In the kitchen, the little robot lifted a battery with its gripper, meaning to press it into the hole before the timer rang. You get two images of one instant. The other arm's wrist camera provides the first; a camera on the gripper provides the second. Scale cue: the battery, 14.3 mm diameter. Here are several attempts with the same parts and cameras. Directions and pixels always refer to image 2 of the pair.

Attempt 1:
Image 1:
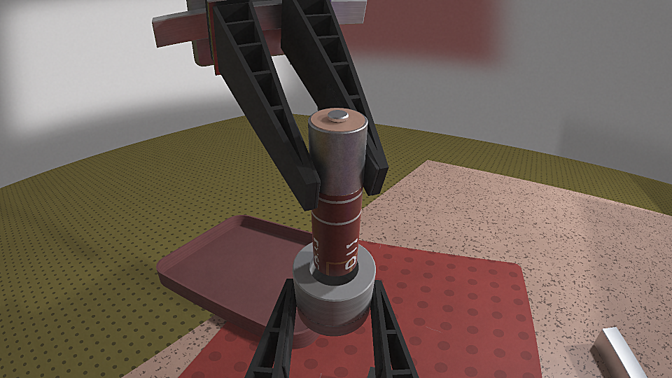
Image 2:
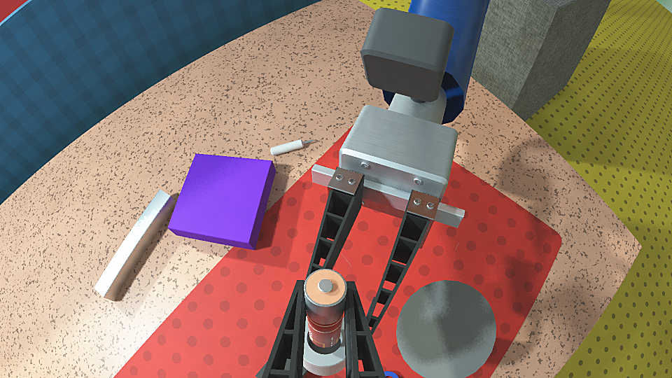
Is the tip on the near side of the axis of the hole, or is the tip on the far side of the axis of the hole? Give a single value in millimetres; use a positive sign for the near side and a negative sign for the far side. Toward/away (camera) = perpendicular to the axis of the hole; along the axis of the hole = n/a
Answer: -0.8
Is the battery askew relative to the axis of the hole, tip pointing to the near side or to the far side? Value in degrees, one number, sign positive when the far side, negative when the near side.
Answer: 0.0
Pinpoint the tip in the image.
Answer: (324, 333)

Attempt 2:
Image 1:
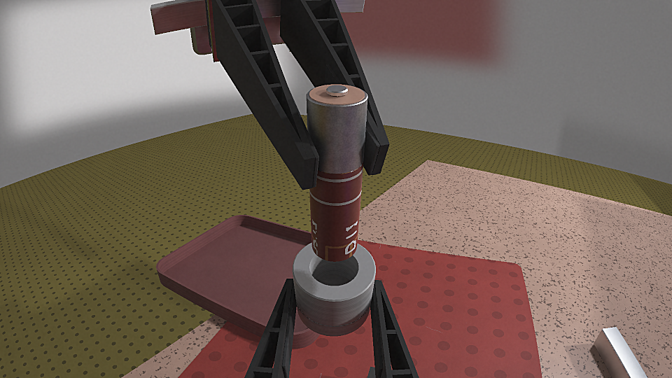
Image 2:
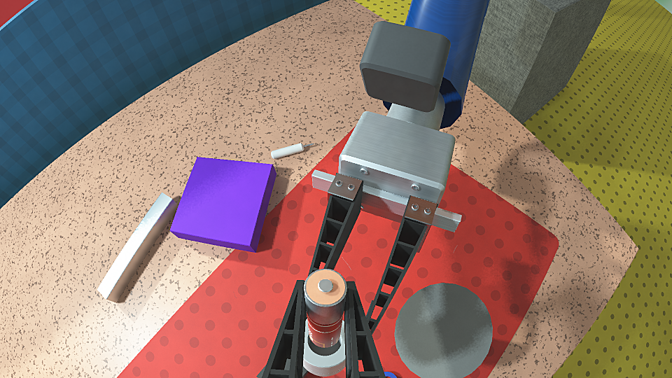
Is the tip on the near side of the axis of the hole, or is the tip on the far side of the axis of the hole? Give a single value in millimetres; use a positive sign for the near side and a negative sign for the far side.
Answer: 0.0
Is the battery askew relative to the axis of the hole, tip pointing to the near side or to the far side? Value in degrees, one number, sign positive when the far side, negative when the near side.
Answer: 0.0
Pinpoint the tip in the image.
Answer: (324, 333)

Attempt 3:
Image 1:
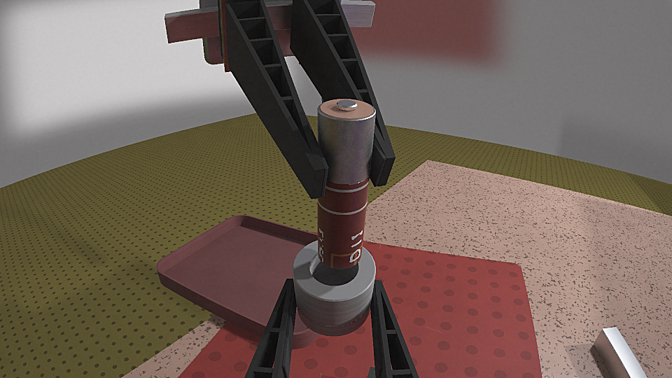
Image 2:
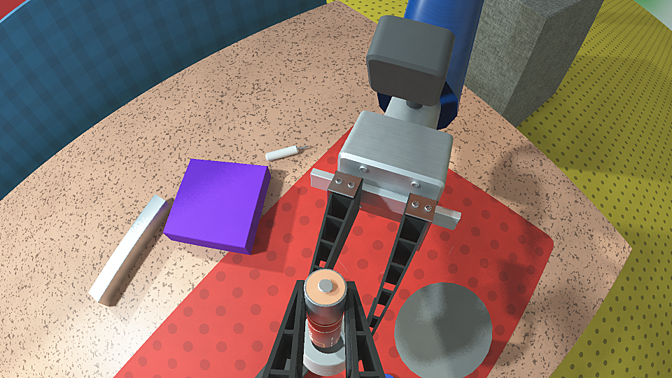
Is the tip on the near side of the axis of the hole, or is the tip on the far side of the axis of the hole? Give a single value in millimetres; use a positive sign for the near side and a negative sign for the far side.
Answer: 0.2
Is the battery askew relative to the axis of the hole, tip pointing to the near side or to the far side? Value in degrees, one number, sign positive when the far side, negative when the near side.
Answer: 1.6
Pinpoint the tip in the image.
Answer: (324, 333)

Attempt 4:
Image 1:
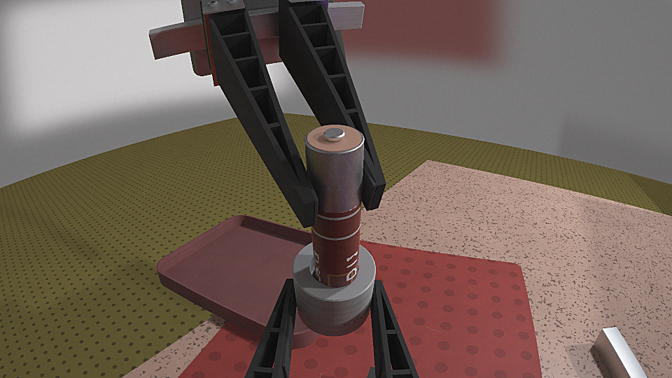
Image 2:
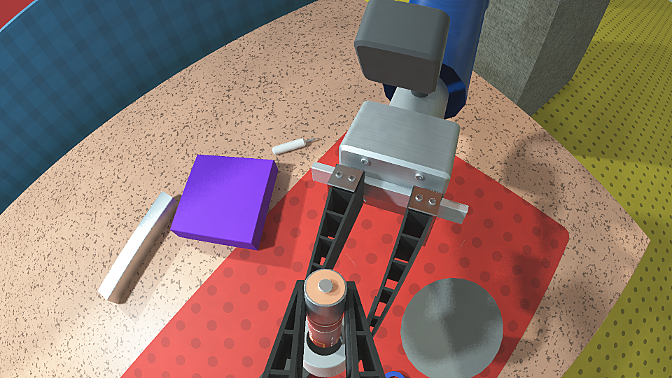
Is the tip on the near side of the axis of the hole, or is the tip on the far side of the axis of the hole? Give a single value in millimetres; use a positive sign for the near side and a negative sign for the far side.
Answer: -2.4
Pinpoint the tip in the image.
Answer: (324, 333)

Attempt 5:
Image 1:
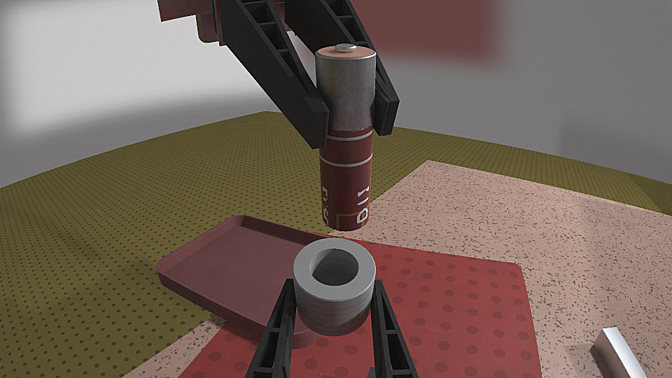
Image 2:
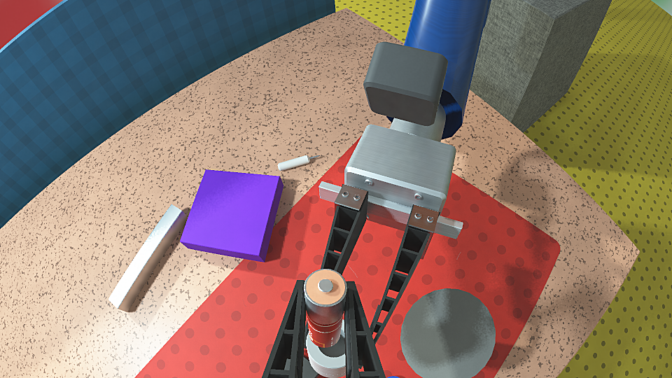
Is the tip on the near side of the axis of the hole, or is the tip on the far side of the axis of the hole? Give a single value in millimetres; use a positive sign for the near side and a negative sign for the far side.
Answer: 2.0
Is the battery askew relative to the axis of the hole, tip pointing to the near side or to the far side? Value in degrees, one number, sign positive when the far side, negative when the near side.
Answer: 1.8
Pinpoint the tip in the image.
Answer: (324, 333)

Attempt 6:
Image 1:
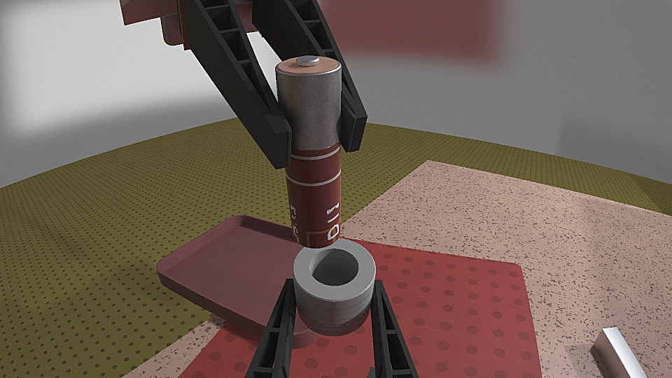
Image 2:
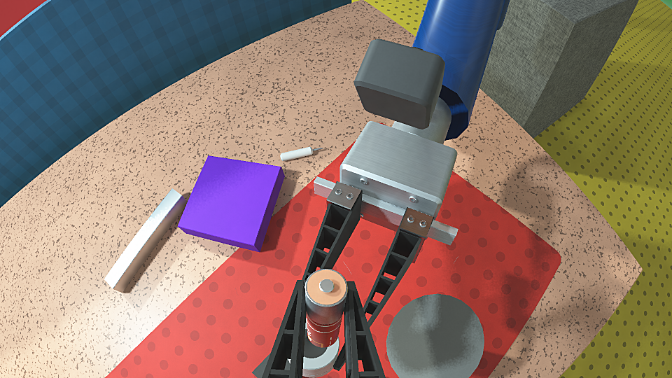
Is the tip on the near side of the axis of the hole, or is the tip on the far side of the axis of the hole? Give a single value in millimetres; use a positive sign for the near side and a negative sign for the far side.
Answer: 0.9
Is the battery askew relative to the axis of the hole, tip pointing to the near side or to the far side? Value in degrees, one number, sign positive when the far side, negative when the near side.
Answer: 0.0
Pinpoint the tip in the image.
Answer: (322, 333)
